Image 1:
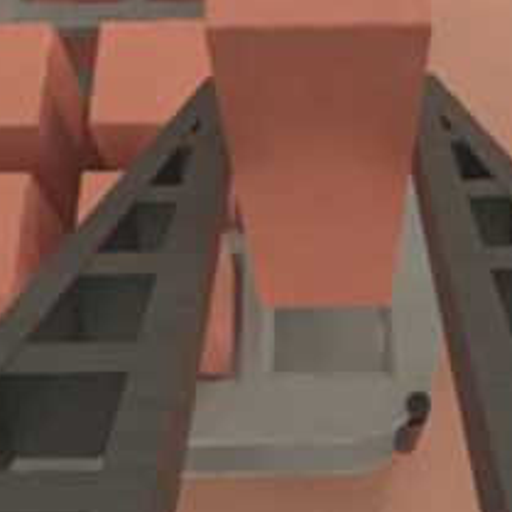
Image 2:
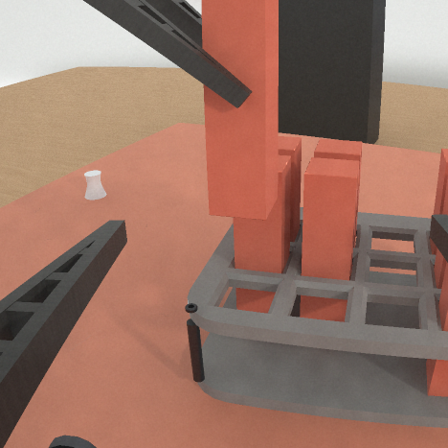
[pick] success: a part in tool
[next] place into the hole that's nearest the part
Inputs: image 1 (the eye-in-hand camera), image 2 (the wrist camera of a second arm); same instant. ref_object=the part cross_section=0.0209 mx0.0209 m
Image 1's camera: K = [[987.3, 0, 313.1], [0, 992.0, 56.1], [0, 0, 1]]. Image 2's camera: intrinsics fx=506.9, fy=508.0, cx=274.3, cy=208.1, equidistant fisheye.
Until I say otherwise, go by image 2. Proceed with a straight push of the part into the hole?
Yes. It's lined up and straight, so slide it straight in.
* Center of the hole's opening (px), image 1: (326, 313)
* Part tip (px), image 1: (324, 244)
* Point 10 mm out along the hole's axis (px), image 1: (326, 297)
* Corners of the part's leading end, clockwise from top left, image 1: (262, 188), (383, 185), (389, 305), (260, 307)
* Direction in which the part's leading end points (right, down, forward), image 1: [0.02, 0.52, 0.85]
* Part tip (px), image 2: (244, 206)
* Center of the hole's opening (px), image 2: (246, 291)
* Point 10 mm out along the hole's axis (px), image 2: (246, 270)
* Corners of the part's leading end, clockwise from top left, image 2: (226, 193), (277, 198), (265, 220), (209, 215)
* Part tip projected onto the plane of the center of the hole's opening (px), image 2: (247, 291)
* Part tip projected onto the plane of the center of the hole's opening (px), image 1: (325, 313)
